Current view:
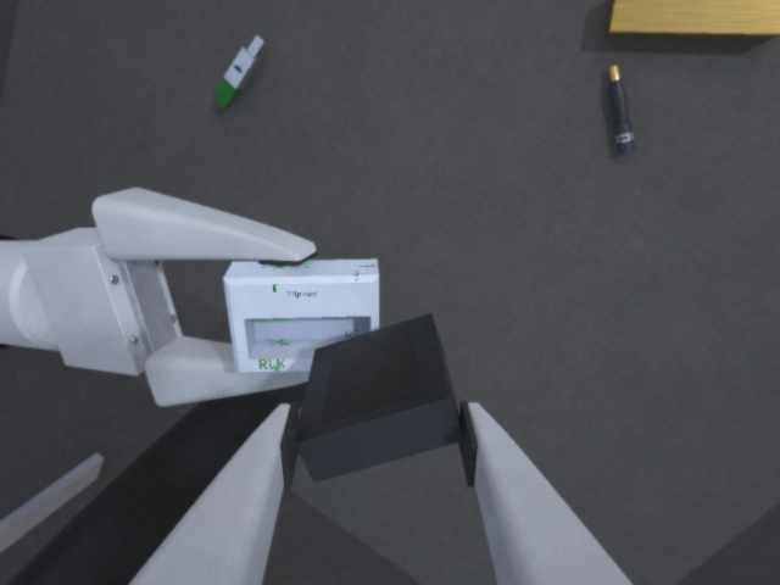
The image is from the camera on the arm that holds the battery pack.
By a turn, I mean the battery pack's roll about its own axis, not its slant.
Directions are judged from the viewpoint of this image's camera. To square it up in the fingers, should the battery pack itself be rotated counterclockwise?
No
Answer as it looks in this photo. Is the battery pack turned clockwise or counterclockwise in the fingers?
Counterclockwise
